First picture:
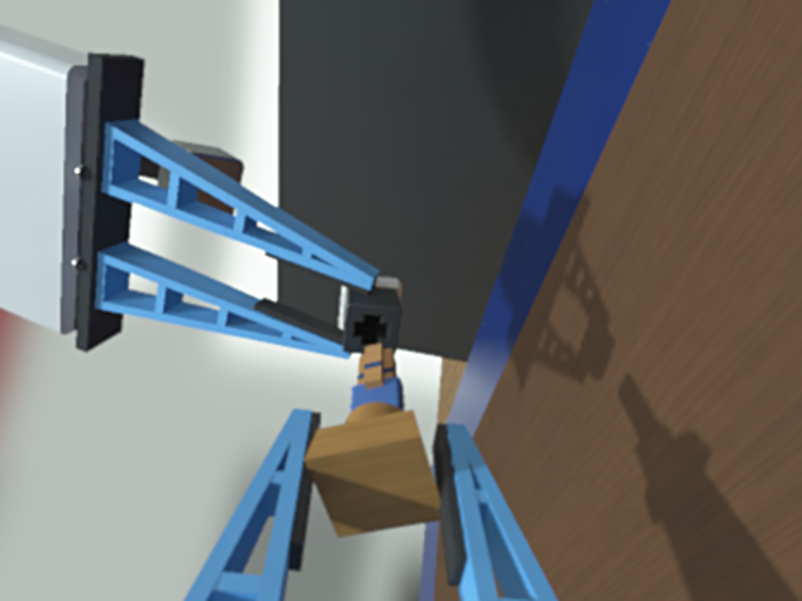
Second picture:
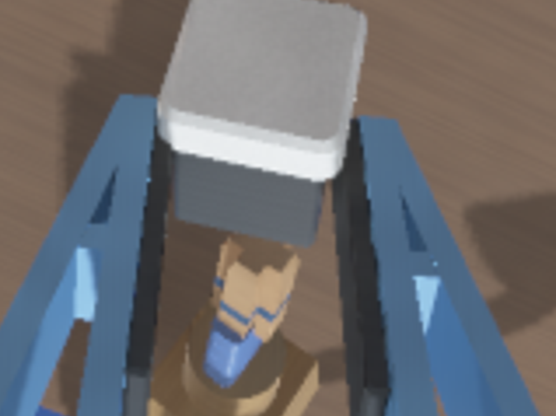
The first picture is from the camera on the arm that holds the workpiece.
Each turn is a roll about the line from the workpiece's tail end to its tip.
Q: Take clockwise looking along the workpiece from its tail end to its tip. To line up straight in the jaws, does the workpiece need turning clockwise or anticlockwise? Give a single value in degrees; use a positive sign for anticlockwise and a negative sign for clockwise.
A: -21
